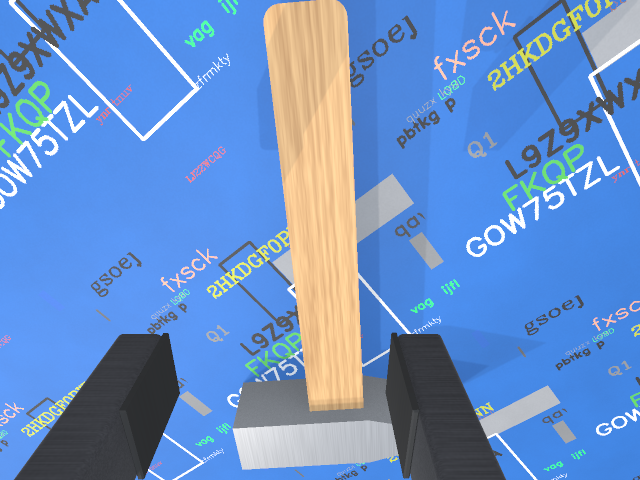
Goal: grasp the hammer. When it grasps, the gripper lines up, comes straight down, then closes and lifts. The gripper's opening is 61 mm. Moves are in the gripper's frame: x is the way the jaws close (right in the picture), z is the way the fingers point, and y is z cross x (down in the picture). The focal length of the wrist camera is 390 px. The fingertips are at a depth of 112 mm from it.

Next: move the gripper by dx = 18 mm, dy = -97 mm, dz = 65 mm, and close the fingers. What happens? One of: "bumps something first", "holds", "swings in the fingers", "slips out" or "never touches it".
swings in the fingers

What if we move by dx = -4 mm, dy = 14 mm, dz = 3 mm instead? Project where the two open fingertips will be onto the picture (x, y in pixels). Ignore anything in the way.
(173, 390) and (371, 390)

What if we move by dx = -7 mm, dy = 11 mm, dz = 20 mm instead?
(180, 345) and (357, 345)

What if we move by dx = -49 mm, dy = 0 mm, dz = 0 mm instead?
(2, 363) and (217, 363)

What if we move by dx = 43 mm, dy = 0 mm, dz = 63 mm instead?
(322, 262) and (462, 262)

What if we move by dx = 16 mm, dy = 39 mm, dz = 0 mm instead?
(241, 456) and (427, 455)
